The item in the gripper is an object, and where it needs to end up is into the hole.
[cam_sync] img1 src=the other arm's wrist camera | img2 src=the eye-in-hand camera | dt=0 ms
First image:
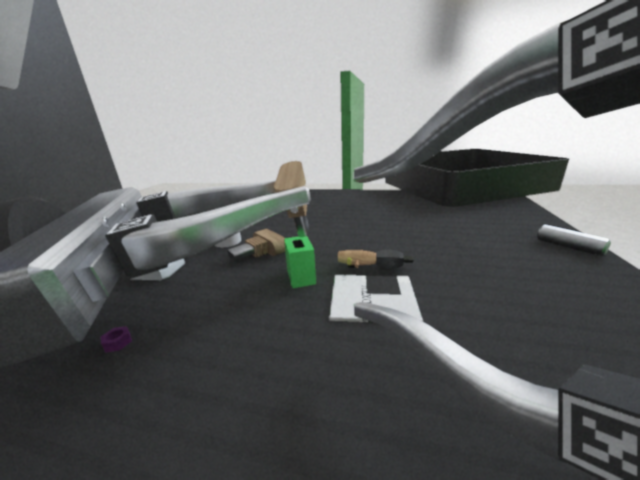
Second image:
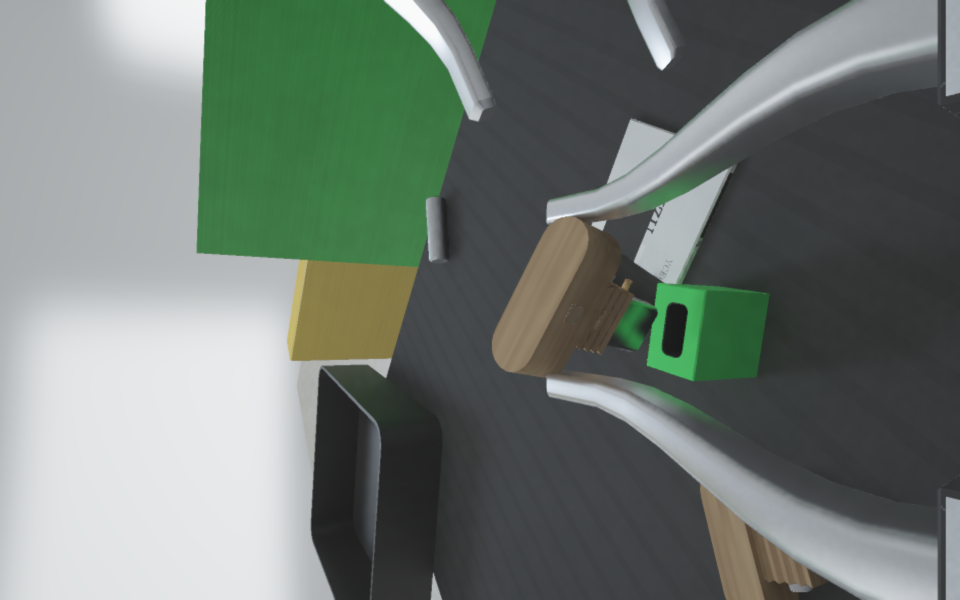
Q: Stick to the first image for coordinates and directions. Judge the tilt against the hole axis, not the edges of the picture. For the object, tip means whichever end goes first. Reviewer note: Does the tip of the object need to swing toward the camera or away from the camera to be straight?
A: The tip needs to swing 13° toward the camera.

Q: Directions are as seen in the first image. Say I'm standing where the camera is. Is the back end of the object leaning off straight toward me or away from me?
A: Toward

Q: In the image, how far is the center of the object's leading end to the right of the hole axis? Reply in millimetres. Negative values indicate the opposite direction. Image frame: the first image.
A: 4.9

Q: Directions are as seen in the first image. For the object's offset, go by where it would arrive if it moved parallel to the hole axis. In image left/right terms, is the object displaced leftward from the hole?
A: No

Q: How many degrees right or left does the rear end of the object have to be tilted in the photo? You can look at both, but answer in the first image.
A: 8° right.

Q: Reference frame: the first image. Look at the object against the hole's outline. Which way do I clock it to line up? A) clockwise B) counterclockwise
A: B

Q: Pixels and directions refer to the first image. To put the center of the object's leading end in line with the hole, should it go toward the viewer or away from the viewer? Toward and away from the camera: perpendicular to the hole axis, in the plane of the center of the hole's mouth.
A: Toward

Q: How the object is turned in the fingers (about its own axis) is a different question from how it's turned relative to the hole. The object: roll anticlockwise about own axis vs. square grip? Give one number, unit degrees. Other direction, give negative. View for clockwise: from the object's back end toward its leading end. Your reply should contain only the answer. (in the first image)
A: -26

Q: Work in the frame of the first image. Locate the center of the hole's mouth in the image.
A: (298, 243)

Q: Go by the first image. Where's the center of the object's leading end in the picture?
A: (303, 231)

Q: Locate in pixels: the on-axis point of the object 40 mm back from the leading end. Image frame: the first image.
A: (290, 182)

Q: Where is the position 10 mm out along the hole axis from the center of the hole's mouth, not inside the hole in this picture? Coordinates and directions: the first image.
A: (297, 231)

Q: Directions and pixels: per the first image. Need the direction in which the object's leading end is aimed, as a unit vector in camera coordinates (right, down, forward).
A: [0.17, 0.77, 0.62]

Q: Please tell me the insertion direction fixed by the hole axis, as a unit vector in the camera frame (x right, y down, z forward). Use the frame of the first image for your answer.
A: [0.05, 0.91, 0.42]

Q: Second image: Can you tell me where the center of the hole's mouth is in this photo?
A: (674, 330)

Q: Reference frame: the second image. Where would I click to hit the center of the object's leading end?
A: (639, 327)

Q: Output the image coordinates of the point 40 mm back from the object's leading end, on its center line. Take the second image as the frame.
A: (552, 299)

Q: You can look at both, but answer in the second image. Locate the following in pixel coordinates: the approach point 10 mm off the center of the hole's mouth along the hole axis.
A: (650, 329)

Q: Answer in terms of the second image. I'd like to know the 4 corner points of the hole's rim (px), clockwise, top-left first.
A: (668, 302), (688, 305), (680, 358), (661, 352)

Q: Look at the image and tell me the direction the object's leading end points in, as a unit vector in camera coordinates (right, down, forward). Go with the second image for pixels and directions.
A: [0.74, 0.20, 0.64]

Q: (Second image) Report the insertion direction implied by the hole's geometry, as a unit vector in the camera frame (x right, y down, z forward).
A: [0.88, 0.03, 0.48]

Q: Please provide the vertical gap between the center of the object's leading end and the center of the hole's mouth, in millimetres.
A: 9.3 mm

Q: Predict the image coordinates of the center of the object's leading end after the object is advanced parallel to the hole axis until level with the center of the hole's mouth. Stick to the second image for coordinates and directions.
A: (661, 327)

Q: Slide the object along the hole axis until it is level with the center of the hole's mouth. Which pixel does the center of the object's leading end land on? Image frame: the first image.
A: (304, 242)

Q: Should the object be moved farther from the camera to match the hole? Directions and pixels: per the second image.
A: No
